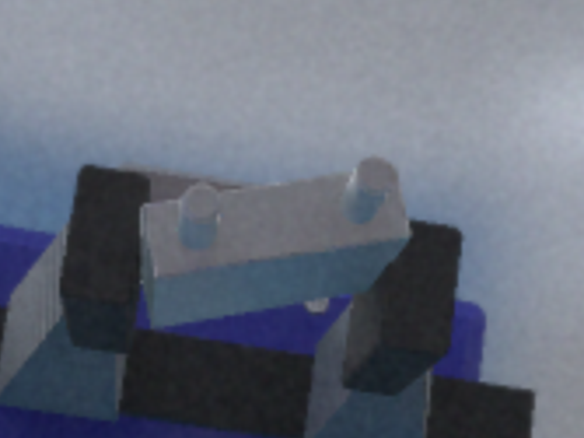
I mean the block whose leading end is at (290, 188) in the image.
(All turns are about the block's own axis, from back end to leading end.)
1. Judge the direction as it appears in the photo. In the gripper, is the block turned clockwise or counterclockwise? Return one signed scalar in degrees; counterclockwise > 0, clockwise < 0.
19
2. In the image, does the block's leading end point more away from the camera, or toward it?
toward
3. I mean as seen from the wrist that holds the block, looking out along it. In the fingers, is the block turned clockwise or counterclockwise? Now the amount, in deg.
19 degrees clockwise
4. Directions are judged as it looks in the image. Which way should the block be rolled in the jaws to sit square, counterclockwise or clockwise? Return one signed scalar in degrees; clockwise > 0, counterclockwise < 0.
19
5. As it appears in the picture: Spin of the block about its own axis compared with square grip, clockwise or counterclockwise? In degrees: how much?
19 degrees counterclockwise
